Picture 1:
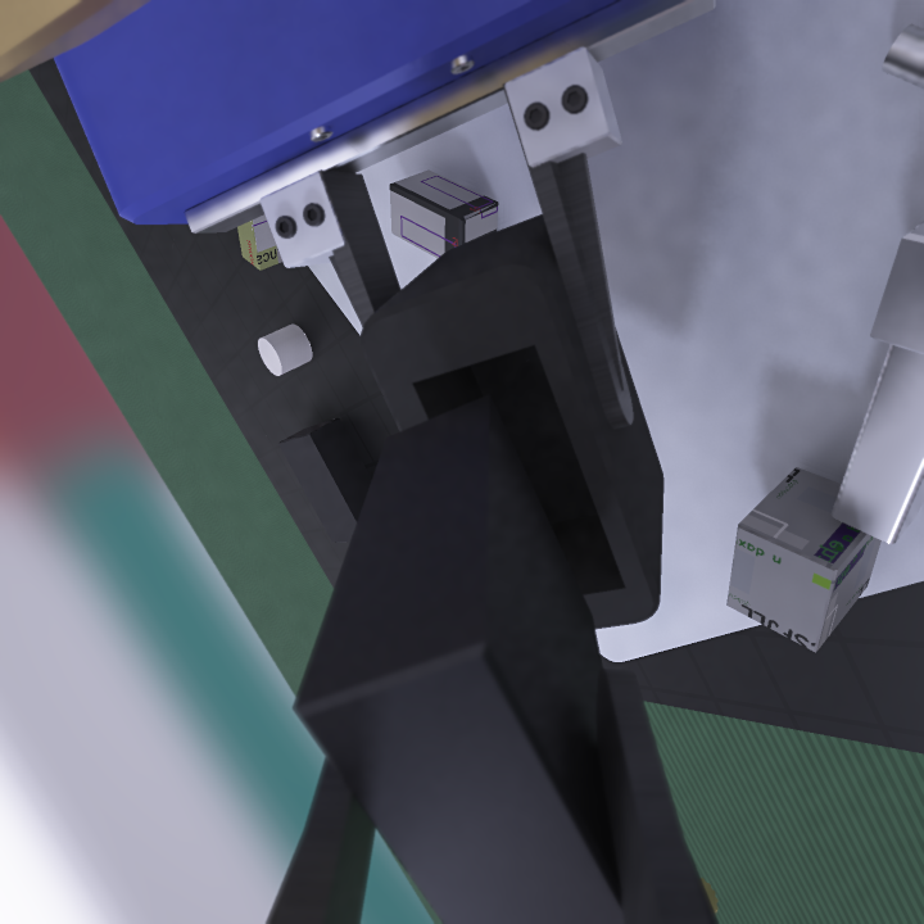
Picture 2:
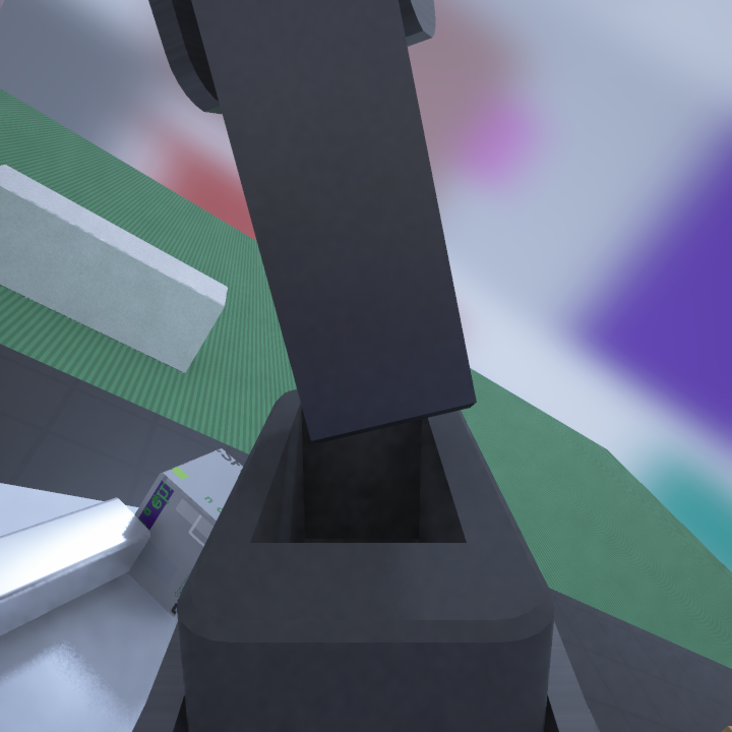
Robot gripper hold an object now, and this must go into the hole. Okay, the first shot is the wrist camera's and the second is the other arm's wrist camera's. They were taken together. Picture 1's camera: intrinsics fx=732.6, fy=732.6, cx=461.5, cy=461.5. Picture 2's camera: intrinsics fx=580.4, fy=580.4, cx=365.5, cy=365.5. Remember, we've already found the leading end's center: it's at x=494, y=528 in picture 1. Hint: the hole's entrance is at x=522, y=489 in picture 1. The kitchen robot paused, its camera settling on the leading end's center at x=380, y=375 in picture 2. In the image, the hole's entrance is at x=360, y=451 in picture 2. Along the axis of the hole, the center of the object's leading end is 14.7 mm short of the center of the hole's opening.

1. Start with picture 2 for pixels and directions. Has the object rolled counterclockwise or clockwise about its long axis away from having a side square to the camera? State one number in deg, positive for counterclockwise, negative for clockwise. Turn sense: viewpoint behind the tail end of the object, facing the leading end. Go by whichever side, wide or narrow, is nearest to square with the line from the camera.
1
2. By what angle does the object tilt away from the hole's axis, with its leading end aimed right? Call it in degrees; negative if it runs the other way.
13
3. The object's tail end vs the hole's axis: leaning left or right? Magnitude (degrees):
13° left
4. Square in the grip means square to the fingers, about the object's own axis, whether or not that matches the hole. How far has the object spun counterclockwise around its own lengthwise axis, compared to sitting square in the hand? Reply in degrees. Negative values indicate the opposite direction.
24
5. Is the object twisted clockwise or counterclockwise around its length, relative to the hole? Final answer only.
counterclockwise
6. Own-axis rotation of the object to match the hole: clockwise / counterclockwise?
clockwise
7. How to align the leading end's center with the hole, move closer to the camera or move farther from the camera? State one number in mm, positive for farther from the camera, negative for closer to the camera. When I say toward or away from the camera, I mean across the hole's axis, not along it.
-0.3
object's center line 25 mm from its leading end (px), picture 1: x=495, y=596
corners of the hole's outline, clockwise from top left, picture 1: x=412, y=383, x=534, y=344, x=625, y=588, x=512, y=606
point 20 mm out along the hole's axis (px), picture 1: x=505, y=537
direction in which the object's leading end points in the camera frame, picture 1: [0.04, -0.41, 0.91]
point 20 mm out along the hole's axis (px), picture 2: x=360, y=347
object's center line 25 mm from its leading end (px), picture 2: x=348, y=238
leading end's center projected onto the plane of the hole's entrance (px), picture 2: x=380, y=450
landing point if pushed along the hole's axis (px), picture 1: x=508, y=493
